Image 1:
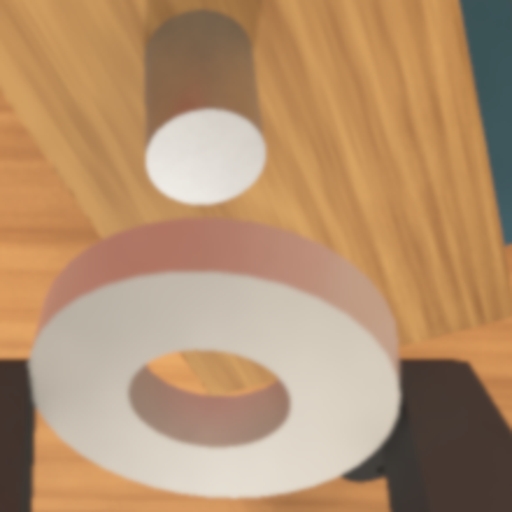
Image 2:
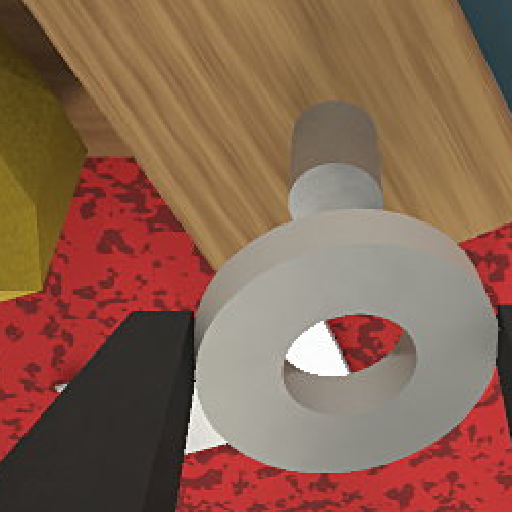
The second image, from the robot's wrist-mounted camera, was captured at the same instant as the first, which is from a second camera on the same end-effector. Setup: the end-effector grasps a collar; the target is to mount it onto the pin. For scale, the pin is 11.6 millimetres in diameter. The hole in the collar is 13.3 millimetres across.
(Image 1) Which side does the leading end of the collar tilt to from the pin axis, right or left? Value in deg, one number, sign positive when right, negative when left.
8
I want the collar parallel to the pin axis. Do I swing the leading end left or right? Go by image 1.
left
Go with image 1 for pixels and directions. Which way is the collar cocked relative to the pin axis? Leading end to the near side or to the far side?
far side
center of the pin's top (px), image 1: (205, 159)
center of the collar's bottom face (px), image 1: (214, 348)
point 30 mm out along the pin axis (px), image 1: (224, 413)
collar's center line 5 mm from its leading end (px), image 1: (209, 395)
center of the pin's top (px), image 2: (335, 202)
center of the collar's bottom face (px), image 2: (341, 327)
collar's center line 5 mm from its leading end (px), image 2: (349, 362)
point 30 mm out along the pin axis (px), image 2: (338, 379)
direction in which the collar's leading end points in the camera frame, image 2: [-0.15, -0.49, 0.86]
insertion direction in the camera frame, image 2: [-0.01, -0.48, 0.88]
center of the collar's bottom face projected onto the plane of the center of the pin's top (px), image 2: (338, 199)
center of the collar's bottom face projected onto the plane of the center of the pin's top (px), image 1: (201, 163)
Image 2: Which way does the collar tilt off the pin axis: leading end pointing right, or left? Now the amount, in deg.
left, 8°
